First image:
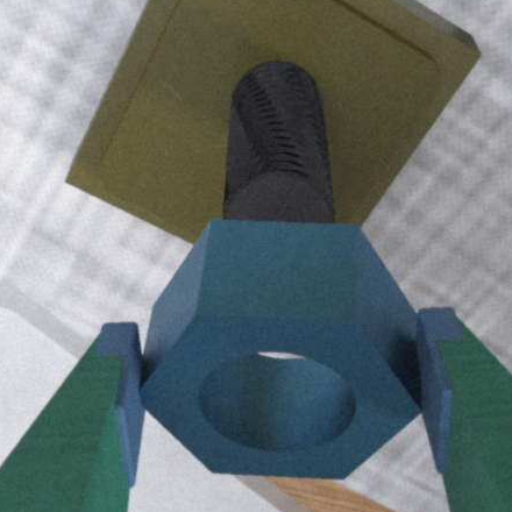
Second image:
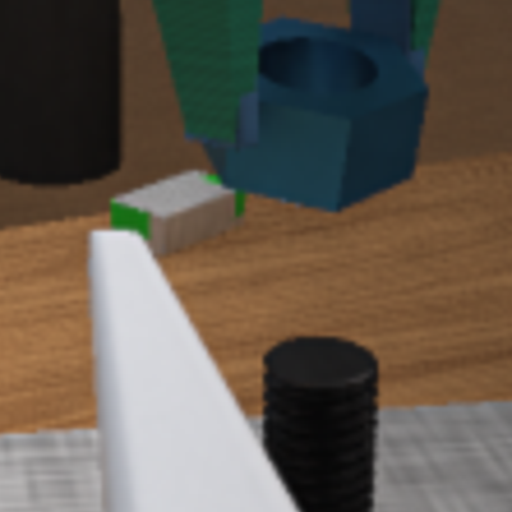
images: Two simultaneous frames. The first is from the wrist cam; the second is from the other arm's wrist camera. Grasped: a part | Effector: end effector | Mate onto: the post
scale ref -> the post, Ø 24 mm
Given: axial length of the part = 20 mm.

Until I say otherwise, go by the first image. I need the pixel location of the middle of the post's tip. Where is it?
[278, 225]
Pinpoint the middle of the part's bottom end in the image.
[284, 310]
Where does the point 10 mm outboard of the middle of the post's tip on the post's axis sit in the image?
[279, 250]
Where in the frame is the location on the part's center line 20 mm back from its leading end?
[276, 403]
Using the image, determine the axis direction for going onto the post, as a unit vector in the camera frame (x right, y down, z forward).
[0.00, -0.63, 0.77]
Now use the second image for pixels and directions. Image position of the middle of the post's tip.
[321, 357]
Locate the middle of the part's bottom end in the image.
[301, 155]
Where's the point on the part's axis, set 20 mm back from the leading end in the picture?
[314, 66]
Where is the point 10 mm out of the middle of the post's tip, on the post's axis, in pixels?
[322, 313]
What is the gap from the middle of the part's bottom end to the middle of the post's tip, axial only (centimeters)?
4.20 cm
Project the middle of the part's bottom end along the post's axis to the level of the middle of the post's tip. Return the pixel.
[297, 346]
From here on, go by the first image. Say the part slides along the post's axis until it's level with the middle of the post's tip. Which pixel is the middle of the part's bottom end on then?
[282, 193]
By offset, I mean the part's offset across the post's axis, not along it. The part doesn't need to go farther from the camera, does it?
Yes, it does.
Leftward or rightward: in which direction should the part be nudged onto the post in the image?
Leftward
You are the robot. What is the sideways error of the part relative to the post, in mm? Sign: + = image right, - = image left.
+0.9 mm
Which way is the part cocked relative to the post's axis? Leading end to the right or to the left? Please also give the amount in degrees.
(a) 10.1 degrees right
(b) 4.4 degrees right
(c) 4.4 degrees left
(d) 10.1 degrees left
b
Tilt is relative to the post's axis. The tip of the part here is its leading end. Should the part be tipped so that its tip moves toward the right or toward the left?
Its tip should move toward the left.
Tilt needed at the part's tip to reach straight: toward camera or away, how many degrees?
Away, 11.9°
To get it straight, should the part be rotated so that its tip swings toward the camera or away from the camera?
Away from the camera
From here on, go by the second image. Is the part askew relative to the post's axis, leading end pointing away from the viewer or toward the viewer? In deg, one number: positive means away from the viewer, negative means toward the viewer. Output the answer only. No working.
11.2
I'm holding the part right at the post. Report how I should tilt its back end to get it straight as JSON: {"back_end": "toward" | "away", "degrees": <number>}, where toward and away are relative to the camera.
{"back_end": "away", "degrees": 11.2}
